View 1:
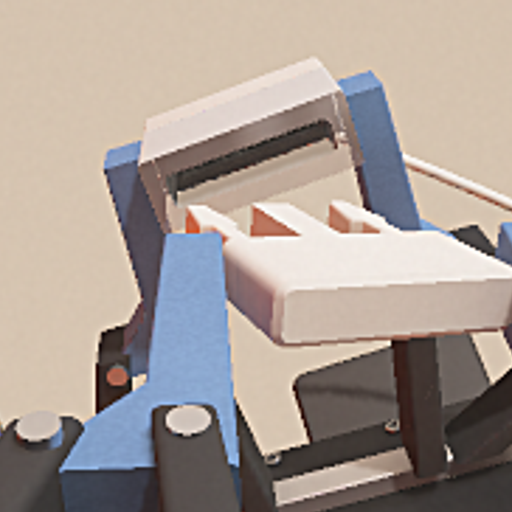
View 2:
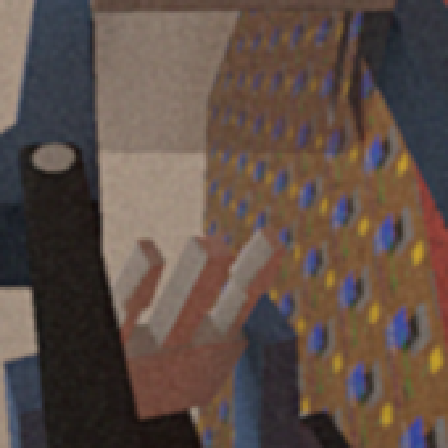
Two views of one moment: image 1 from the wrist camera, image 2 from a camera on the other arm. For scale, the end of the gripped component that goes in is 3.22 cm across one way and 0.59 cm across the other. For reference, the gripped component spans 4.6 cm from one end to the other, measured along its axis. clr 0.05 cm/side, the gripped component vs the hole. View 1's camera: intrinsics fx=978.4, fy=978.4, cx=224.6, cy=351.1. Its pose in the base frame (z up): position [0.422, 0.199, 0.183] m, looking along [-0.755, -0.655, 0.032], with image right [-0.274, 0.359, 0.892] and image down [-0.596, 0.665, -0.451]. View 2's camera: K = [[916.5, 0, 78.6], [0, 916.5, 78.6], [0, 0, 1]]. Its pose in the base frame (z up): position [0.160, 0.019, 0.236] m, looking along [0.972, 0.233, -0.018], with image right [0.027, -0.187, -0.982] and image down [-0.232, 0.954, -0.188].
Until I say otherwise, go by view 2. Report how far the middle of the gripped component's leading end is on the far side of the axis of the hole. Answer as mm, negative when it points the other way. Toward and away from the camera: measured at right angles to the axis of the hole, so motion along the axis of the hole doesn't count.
-3.1

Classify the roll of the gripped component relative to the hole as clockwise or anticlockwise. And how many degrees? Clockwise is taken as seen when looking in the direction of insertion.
Clockwise, 24°

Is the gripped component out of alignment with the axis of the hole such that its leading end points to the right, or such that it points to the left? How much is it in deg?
Right, 17°

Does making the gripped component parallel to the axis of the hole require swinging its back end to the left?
No

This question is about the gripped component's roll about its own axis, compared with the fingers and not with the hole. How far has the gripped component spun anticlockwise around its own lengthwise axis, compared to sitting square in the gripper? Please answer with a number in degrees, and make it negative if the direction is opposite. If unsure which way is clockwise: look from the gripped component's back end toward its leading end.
-5

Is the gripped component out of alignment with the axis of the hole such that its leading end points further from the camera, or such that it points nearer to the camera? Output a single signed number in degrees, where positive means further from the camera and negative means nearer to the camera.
6

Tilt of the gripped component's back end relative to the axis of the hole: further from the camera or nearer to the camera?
Nearer
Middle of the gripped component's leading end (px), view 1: (267, 220)
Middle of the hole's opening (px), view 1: (251, 164)
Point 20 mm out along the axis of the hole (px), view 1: (258, 194)
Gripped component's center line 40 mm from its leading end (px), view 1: (383, 295)
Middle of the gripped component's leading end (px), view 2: (214, 245)
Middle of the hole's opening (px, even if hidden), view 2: (223, 120)
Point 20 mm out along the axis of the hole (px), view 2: (216, 208)
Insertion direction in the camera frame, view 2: [-0.03, -0.79, -0.61]
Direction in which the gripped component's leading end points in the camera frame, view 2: [0.28, -0.79, -0.55]
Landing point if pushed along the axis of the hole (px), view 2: (224, 133)
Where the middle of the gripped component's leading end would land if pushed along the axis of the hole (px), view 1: (257, 178)
